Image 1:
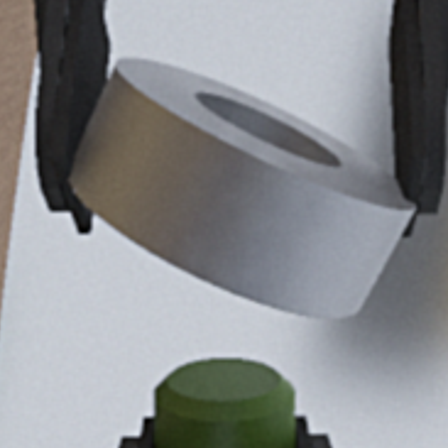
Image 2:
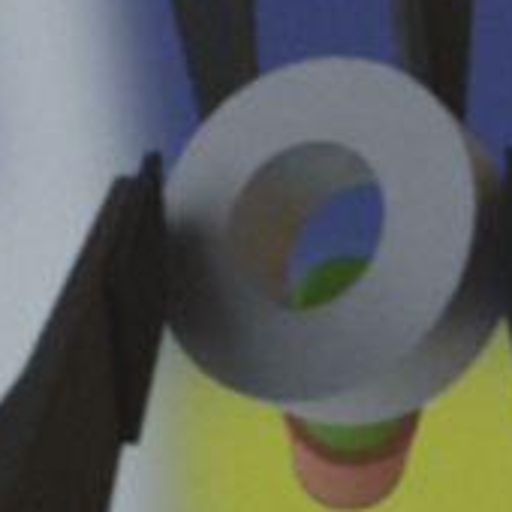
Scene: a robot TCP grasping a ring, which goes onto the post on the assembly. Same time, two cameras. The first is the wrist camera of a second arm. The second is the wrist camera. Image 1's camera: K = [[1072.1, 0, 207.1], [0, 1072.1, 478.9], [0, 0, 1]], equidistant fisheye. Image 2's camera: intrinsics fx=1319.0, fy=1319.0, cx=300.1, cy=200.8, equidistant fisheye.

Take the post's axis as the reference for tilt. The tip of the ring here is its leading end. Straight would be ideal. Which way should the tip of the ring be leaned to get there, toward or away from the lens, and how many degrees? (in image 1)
Toward the lens, 3°
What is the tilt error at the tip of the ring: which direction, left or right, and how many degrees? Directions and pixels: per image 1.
Left, 26°
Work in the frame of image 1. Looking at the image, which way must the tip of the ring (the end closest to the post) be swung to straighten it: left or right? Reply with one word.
right
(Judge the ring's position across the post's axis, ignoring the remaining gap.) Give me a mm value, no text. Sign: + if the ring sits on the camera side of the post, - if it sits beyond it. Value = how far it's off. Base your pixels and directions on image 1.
1.6
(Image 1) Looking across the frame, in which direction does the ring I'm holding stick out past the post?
To the left.
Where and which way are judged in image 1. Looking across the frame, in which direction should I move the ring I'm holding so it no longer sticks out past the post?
To the right.
